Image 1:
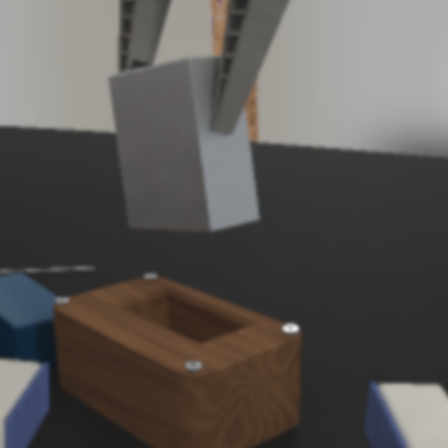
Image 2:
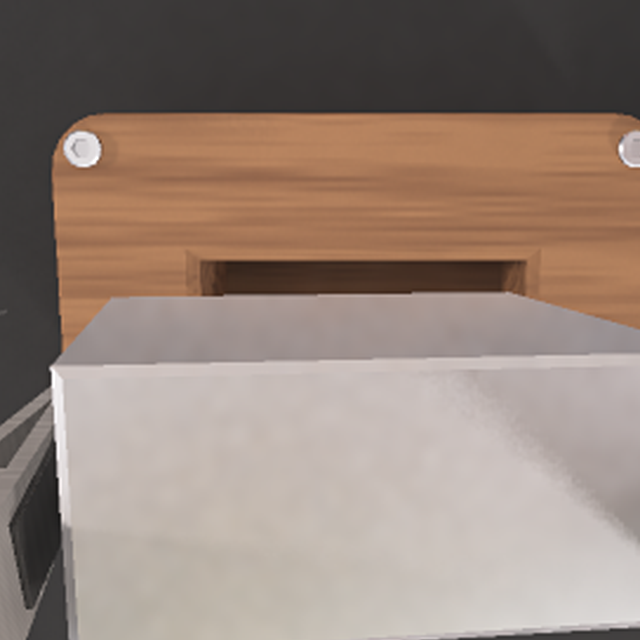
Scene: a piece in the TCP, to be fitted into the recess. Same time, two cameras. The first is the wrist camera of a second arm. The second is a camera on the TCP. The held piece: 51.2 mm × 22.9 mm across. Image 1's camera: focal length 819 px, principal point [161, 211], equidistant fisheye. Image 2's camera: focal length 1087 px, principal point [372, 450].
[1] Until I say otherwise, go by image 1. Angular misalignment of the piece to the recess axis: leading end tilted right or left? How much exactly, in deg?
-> Right, 5.2°

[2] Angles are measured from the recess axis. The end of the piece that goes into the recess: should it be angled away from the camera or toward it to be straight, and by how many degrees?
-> Away from the camera, 7.3°

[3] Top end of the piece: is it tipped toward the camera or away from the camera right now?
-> away

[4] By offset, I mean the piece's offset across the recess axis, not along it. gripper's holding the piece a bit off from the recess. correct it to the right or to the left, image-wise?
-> to the left

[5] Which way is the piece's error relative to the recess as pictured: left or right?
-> Right

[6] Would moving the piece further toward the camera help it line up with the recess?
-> No

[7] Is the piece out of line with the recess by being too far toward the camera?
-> Yes
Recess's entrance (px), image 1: [182, 313]
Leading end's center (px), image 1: [191, 225]
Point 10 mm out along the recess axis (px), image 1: [181, 289]
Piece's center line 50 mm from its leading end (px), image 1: [173, 94]
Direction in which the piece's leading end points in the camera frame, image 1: [0.13, 0.98, 0.11]
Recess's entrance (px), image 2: [363, 338]
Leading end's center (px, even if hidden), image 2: [316, 381]
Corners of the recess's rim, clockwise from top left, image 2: [197, 260], [528, 260], [523, 413], [203, 413]
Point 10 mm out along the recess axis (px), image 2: [362, 345]
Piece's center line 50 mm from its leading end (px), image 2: [377, 473]
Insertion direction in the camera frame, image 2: [0.00, -0.22, 0.98]
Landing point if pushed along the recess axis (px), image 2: [327, 347]
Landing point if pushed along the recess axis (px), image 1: [194, 316]
